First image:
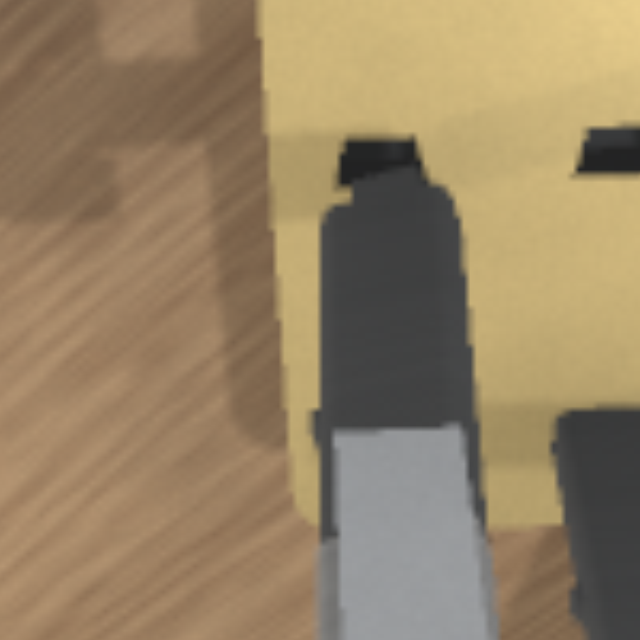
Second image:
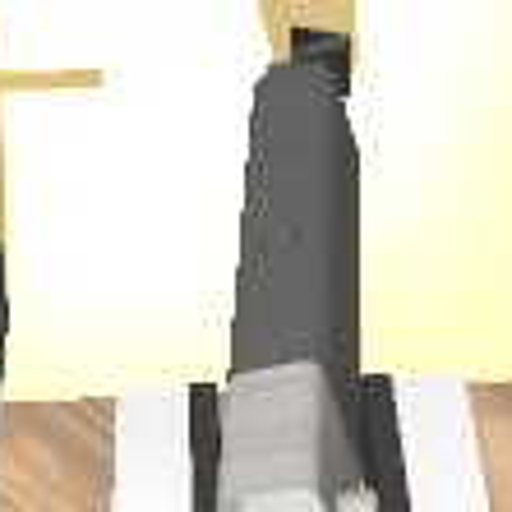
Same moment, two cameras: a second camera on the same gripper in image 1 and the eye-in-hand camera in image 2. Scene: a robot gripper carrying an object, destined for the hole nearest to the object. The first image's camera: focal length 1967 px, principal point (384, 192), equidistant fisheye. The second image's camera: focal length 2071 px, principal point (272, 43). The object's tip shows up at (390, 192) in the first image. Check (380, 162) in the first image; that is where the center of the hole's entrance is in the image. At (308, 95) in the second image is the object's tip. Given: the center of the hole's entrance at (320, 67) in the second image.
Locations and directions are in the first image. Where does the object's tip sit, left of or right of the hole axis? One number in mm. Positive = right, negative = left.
0.7
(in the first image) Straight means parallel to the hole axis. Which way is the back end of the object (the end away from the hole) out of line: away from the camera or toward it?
Away from the camera
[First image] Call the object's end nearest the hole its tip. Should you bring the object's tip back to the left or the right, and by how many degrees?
The left, 2°
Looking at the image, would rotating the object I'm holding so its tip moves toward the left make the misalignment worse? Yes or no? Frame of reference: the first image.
No
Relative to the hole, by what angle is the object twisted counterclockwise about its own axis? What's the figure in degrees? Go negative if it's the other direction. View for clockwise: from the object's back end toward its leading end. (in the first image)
15
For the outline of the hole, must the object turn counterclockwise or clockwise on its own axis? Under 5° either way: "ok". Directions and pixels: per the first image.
Clockwise
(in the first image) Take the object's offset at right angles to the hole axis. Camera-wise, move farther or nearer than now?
Nearer
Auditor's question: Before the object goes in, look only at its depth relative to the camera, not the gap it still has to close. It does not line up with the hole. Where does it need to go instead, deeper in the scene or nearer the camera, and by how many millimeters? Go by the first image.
Nearer the camera, 1.3 mm
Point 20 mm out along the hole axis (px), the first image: (390, 278)
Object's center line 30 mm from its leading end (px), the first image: (399, 405)
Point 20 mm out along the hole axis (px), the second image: (335, 192)
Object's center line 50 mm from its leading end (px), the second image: (293, 463)
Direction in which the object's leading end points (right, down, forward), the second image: [0.04, -0.49, 0.87]
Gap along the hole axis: 3.4 mm
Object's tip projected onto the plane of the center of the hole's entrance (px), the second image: (306, 75)
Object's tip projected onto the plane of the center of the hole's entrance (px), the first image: (388, 173)
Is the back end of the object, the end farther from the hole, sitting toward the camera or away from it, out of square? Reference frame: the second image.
Toward the camera
